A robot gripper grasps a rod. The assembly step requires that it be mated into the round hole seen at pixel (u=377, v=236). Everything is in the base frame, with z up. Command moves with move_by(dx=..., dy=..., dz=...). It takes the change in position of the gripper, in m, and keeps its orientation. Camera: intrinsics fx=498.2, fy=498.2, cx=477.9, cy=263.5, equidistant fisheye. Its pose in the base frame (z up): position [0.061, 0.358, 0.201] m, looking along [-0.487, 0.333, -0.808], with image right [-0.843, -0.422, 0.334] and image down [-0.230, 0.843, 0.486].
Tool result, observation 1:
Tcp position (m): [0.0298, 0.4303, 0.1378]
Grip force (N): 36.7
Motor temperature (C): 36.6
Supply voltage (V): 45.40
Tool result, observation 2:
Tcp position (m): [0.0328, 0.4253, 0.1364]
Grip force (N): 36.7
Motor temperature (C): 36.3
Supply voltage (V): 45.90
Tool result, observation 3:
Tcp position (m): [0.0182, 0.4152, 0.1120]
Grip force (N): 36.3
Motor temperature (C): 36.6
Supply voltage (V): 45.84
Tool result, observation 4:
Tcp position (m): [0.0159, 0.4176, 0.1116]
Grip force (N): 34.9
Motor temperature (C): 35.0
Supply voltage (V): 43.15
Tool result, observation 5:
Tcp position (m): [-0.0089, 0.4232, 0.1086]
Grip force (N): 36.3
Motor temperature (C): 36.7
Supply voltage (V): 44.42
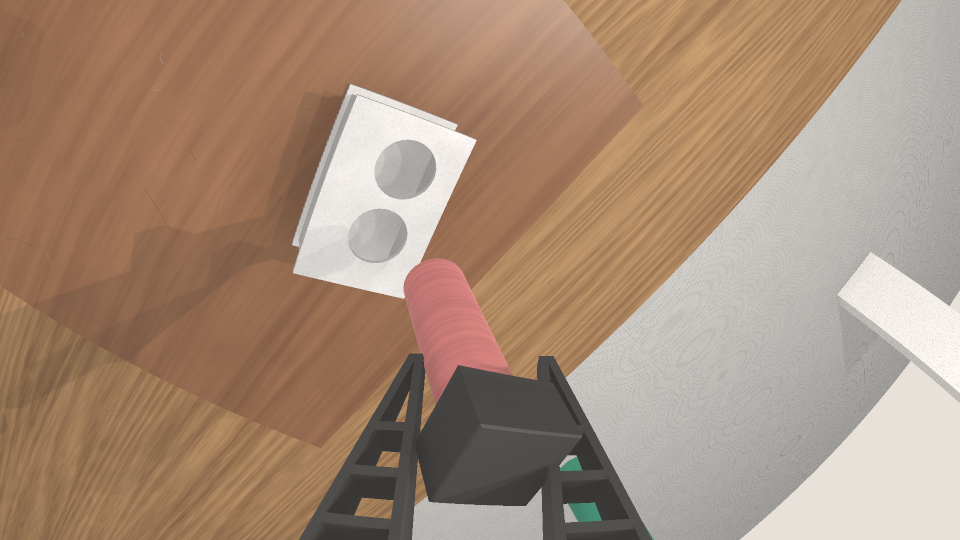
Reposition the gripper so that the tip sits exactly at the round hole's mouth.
move_by(dx=0.0099, dy=0.0062, dz=-0.0430)
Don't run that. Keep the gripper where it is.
move_by(dx=0.0000, dy=0.0000, dz=0.0000)
